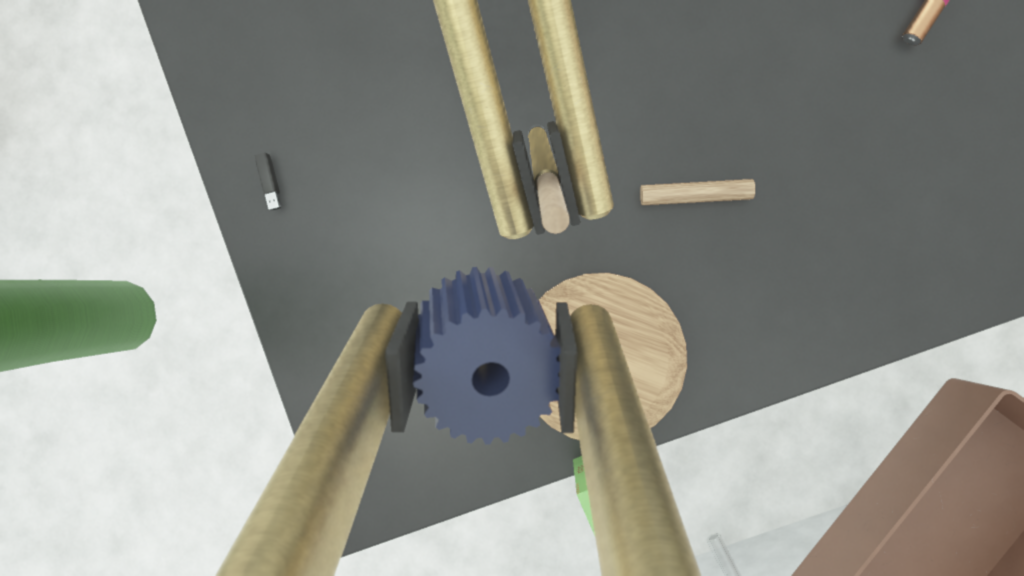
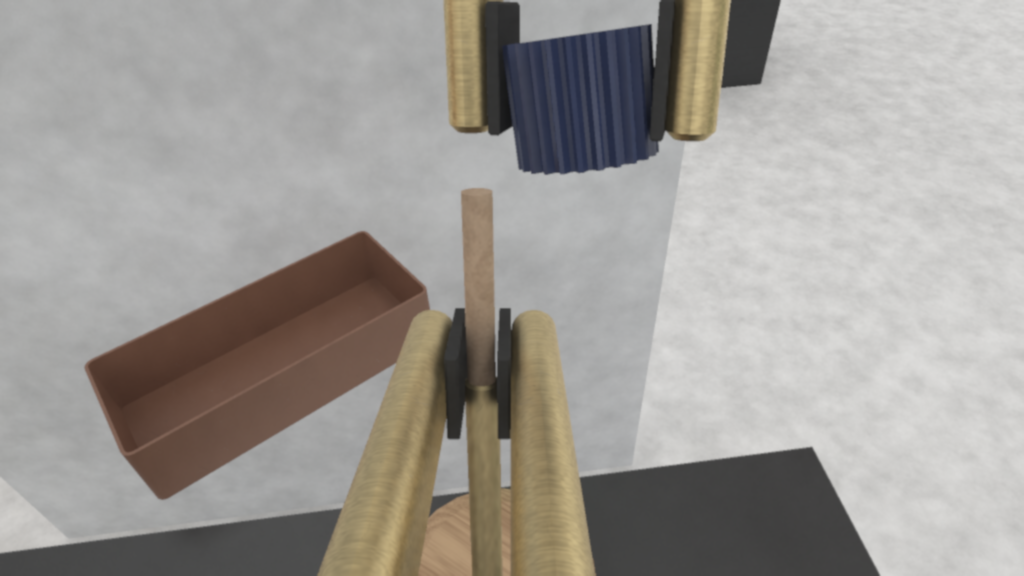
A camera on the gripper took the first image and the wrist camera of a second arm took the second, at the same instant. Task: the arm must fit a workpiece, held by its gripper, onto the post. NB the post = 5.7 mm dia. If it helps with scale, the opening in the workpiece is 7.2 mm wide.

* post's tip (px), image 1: (555, 220)
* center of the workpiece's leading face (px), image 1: (480, 327)
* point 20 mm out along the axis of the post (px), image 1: (561, 248)
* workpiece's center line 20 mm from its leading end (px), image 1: (488, 370)
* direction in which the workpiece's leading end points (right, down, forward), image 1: [-0.13, -0.35, 0.93]
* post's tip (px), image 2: (476, 191)
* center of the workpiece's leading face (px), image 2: (587, 158)
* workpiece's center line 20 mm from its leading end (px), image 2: (577, 55)
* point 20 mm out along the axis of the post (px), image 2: (473, 74)
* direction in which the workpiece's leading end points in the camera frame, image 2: [0.14, 0.93, 0.35]
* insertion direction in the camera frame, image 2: [0.01, 0.93, 0.38]
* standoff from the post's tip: 0.0020 m
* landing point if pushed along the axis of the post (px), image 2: (587, 168)
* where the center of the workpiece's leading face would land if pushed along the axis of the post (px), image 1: (480, 324)
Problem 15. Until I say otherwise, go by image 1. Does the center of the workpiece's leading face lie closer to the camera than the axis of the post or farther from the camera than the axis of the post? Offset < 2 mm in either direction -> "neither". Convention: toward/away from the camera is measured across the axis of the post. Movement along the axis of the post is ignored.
farther
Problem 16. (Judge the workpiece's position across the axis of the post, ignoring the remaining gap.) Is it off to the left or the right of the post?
left
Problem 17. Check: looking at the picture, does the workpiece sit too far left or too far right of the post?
Too far left
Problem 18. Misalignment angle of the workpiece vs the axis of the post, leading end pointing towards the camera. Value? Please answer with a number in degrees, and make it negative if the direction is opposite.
0
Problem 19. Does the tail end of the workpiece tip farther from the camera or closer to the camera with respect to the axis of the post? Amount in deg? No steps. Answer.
0°
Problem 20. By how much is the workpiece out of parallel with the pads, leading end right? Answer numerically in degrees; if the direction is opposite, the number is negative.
-8
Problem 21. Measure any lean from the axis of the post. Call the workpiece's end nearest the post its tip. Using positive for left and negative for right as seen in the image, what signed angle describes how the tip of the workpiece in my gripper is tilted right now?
8°
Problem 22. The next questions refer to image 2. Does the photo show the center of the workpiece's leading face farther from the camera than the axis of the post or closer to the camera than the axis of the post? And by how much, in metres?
farther, 0.0197 m
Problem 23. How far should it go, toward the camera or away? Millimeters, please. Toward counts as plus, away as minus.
+19.7 mm
